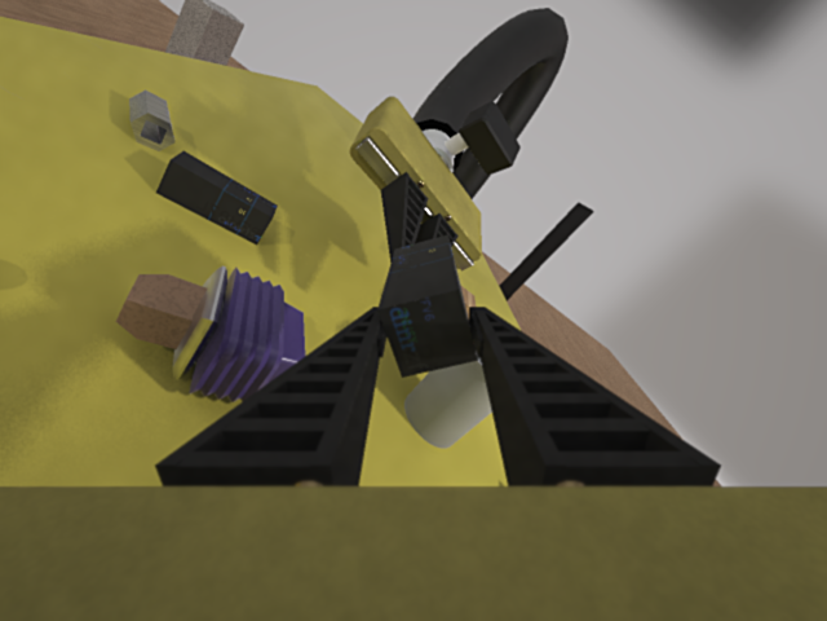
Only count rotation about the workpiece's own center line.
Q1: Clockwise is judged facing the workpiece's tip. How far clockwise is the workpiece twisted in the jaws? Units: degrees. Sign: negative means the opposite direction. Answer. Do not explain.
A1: 16
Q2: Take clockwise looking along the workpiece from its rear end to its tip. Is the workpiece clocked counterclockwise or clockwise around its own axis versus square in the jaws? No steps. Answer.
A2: counterclockwise
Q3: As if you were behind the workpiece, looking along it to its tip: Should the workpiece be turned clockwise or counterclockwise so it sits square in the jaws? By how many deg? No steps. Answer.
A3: 16° clockwise
